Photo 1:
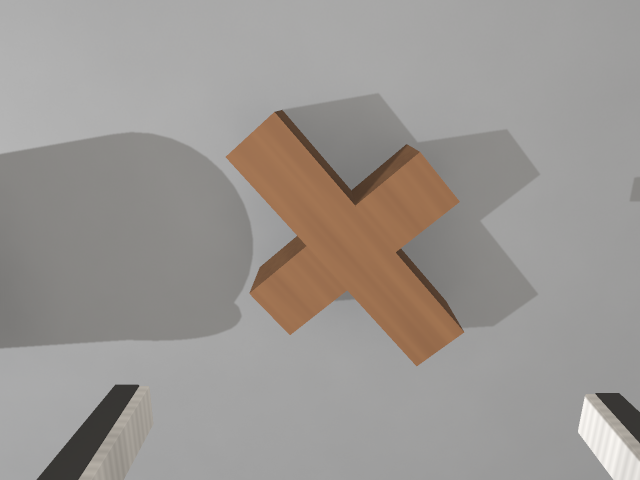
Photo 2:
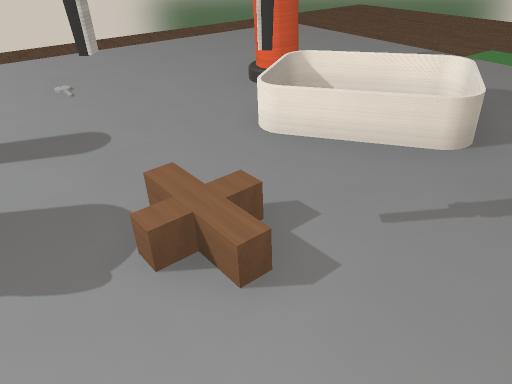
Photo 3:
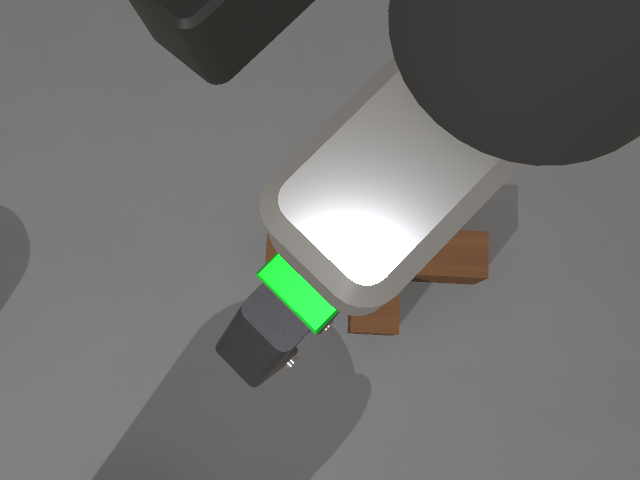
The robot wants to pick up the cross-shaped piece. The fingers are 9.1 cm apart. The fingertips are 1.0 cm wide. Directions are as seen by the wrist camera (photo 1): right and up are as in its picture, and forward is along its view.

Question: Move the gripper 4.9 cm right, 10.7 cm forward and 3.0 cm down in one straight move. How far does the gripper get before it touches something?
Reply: All the way

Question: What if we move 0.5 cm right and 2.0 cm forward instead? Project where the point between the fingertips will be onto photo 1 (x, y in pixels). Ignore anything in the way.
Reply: (376, 380)

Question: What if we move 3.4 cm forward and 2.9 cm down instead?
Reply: (353, 469)

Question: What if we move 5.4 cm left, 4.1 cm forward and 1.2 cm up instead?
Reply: (172, 317)

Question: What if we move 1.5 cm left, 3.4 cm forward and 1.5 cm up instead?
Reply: (299, 312)

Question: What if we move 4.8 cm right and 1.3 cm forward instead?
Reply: (558, 389)

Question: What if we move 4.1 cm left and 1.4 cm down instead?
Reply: (171, 473)
